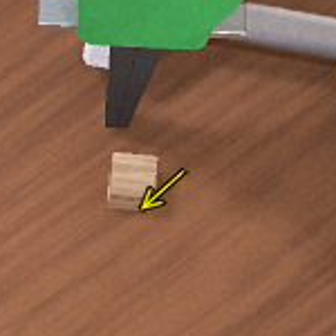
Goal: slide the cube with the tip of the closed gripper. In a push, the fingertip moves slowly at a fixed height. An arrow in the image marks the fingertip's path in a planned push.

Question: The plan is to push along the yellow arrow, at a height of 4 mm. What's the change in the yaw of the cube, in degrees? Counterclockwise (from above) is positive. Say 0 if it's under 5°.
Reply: -21
